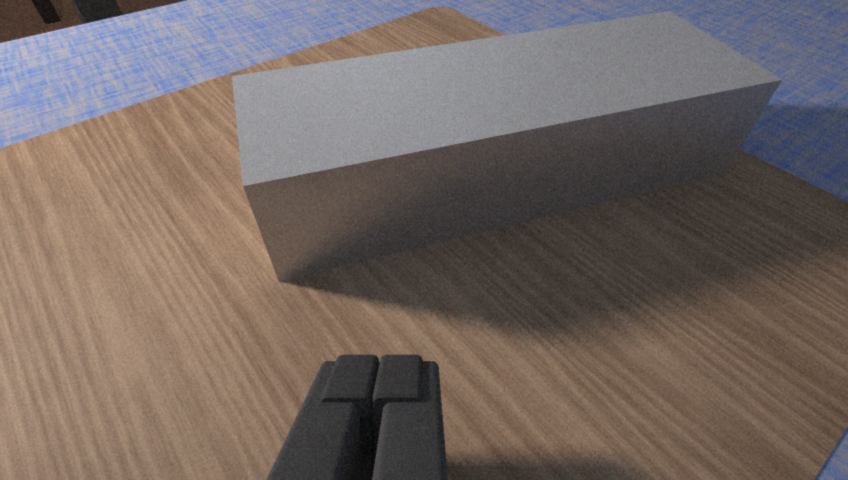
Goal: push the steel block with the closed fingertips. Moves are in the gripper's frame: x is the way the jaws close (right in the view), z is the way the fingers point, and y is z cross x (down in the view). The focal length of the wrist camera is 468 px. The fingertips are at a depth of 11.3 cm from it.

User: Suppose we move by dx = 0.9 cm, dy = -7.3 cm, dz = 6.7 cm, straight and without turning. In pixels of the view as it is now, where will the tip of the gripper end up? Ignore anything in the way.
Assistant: (419, 109)

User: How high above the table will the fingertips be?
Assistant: 3.2 cm

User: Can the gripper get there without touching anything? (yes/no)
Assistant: no

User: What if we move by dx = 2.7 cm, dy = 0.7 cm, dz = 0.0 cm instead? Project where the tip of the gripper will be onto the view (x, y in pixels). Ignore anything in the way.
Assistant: (492, 422)

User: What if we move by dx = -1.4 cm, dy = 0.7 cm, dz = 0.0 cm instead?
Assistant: (322, 423)

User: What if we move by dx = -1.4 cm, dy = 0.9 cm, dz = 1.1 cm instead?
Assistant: (331, 404)
